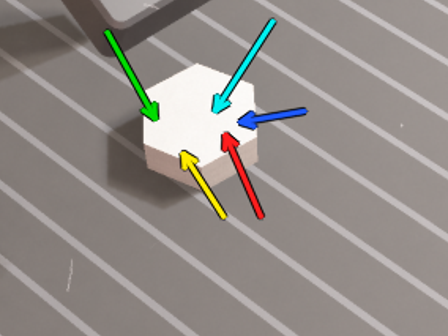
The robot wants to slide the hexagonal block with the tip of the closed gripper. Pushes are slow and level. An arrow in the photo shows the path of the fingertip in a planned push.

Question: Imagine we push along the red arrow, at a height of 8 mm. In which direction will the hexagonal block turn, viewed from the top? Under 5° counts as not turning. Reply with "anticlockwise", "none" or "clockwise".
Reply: anticlockwise
